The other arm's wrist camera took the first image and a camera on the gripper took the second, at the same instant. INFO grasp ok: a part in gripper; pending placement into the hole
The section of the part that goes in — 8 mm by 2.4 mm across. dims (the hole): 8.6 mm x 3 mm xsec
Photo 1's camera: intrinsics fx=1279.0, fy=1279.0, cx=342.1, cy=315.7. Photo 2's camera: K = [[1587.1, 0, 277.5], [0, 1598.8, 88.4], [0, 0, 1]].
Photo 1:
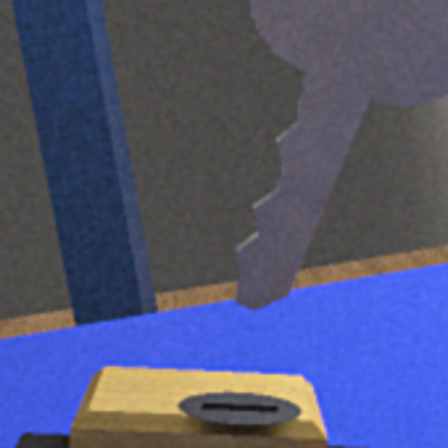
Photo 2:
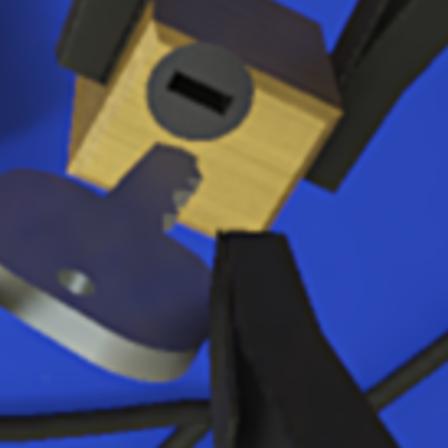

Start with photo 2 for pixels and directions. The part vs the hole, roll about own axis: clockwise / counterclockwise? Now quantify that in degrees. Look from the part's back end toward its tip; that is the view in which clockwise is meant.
1° counterclockwise
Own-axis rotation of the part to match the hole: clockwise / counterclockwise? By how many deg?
1° clockwise
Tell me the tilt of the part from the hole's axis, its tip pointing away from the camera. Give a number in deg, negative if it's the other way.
13
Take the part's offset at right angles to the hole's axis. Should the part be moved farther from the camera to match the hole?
No
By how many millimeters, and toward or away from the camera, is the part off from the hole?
3.6 mm away from the camera.
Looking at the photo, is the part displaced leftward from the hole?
Yes
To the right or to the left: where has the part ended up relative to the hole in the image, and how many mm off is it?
To the left, 2.2 mm
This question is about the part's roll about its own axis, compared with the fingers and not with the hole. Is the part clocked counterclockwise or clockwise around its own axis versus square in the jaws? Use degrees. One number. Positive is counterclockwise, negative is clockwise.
-23
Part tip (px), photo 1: (245,304)
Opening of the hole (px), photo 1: (240,407)
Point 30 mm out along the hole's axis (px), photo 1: (255,141)
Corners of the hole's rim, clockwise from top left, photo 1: (202,402), (277,406), (278,413), (202,409)
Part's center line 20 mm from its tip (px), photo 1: (311,143)
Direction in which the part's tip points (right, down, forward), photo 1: [-0.38, 0.90, 0.21]
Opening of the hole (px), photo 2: (199,93)
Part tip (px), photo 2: (185,160)
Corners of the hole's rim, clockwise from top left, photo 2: (175,69), (234,97), (223,116), (164,88)
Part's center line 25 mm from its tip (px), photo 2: (132,221)
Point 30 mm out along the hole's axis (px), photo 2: (207,209)
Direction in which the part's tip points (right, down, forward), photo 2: [0.17, -0.22, 0.96]
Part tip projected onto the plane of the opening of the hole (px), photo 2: (184,119)
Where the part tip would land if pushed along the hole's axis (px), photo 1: (239,398)
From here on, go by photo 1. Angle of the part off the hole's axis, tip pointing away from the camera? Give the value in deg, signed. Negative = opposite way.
3
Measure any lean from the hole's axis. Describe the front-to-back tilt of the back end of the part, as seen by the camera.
Leaning toward the camera
